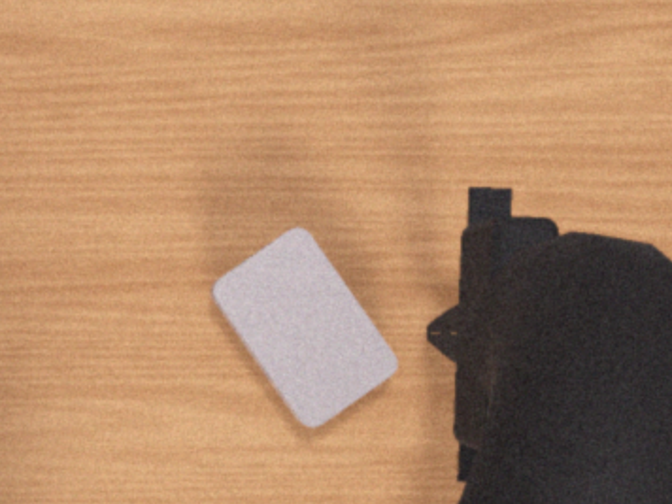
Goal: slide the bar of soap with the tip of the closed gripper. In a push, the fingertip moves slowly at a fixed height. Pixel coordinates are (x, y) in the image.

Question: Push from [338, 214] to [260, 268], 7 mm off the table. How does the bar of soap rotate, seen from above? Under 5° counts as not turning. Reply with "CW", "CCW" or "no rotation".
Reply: CCW
